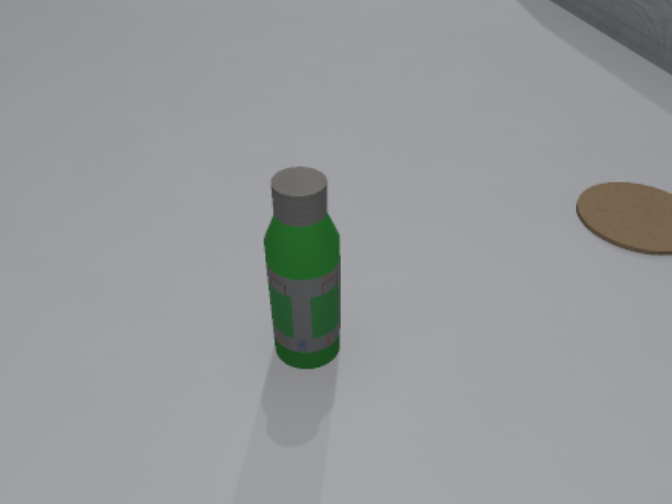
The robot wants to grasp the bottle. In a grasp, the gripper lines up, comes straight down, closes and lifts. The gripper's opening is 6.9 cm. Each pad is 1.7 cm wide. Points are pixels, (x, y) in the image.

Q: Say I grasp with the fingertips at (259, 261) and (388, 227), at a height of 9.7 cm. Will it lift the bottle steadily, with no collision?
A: No
